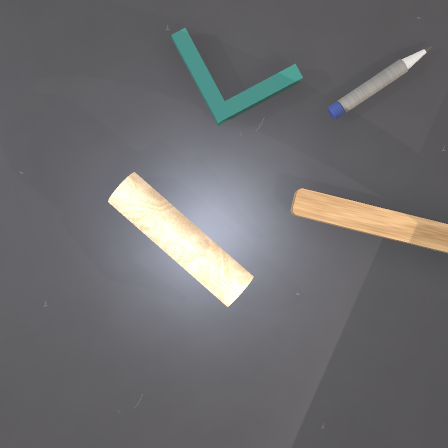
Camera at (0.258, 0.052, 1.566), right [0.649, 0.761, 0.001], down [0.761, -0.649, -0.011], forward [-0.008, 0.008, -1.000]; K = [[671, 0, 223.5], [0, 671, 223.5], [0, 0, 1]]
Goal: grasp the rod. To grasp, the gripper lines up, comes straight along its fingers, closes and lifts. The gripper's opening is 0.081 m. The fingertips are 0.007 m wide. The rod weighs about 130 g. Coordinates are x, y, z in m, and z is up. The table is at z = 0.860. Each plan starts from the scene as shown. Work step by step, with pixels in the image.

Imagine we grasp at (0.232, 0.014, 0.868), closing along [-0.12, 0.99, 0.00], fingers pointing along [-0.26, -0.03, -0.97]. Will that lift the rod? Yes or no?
Open fingertips: (153, 263) and (206, 206)
Their height above the table: 0.008 m
Way in: clear.
The fingers overlap it by 0.035 m from their tips.
Width at the pads: 0.040 m
Once gripped, the pads press on it head-on.
Weight: about 130 g
Center of mass: (181, 239)
The pads can hold that.
Answer: Yes

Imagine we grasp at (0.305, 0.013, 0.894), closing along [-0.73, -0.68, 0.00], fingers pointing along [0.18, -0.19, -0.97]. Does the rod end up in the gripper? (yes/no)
Open fingertips: (184, 287) and (265, 296)
Their height above the table: 0.034 m
Way in: clear.
The fingers overlap it by 0.008 m from their tips.
They meet a corner or a slope.
That's too steep for friction to hold.
Answer: no

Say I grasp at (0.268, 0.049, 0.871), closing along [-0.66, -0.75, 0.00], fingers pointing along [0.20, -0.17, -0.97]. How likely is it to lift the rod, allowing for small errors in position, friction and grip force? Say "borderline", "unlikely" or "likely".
Open fingertips: (188, 239) and (267, 240)
Their height above the table: 0.011 m
Way in: a finger hits the rod at (182, 232).
Answer: unlikely

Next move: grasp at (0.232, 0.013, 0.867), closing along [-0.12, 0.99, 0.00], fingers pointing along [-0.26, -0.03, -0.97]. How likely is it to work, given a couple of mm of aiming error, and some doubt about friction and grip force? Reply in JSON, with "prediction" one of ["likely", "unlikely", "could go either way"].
Open fingertips: (152, 264) and (205, 207)
Their height above the table: 0.007 m
Way in: clear.
The fingers overlap it by 0.036 m from their tips.
Width at the pads: 0.040 m
Once gripped, the pads press on it head-on.
Weight: about 130 g
Center of mass: (181, 239)
The pads can hold that.
Answer: {"prediction": "likely"}

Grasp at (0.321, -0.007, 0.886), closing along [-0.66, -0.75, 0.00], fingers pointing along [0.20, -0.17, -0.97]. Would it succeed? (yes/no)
Open fingertips: (179, 316) and (259, 316)
Their height above the table: 0.026 m
Way in: clear.
Between the pads: nothing. They close 0.006 m to the side of it.
Answer: no

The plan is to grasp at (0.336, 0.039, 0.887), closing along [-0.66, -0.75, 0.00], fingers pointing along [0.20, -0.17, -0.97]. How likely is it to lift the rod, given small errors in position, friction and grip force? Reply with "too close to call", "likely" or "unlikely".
Open fingertips: (223, 297) and (303, 298)
Their height above the table: 0.027 m
Way in: a finger hits the rod at (223, 293).
Answer: unlikely
